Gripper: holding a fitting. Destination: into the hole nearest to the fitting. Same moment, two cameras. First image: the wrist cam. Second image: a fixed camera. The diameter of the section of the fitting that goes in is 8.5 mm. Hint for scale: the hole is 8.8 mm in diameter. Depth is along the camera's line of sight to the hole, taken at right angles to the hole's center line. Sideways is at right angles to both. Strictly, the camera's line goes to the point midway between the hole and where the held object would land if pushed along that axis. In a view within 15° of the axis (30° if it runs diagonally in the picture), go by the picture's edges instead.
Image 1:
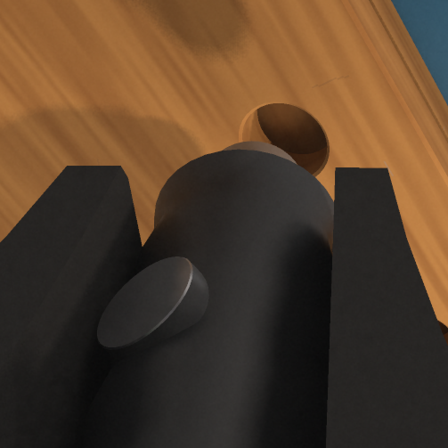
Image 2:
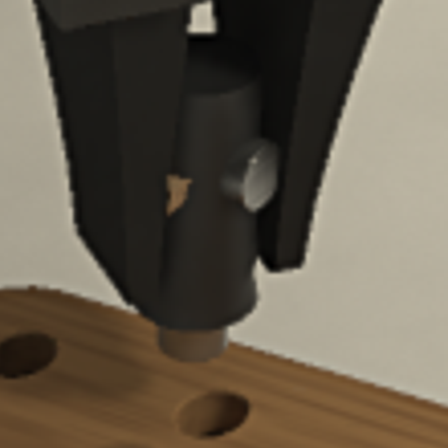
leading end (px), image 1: (255, 179)
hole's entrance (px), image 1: (283, 144)
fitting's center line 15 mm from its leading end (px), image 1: (237, 293)
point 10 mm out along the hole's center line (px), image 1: (256, 196)
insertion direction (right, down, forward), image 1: [0.15, -0.57, 0.81]
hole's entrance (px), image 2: (211, 413)
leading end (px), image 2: (192, 343)
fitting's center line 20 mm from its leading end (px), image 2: (196, 203)
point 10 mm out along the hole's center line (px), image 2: (198, 348)
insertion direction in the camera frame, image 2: [0.09, 0.81, 0.58]
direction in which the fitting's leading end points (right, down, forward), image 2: [-0.09, 0.83, 0.55]
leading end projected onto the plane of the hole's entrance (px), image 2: (205, 406)
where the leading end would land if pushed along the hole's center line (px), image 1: (282, 129)
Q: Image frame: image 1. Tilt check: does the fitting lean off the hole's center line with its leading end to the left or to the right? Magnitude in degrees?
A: 10 deg left
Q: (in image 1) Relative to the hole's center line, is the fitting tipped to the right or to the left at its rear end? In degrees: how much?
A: 10 deg right
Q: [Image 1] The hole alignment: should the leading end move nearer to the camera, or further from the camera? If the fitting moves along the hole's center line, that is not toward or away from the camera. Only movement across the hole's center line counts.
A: further
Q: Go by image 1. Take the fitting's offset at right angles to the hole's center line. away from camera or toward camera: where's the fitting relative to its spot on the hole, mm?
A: toward camera, 1.4 mm
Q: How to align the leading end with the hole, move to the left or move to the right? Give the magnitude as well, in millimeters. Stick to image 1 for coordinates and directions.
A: 0.8 mm right
